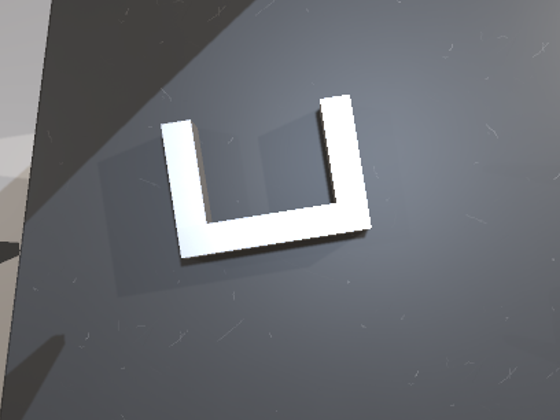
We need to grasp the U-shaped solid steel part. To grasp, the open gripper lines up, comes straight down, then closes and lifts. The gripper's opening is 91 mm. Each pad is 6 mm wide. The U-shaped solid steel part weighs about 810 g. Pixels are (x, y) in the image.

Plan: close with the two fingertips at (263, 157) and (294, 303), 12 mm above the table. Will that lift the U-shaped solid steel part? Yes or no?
Yes
